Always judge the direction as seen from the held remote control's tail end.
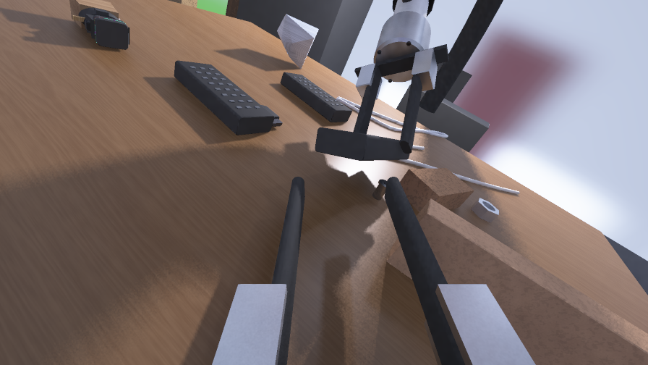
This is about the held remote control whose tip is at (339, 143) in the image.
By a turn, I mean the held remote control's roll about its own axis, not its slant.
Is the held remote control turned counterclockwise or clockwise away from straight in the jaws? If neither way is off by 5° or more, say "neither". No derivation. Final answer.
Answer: counterclockwise

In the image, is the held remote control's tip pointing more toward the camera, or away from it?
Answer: toward

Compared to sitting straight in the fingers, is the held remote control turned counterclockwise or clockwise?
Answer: counterclockwise
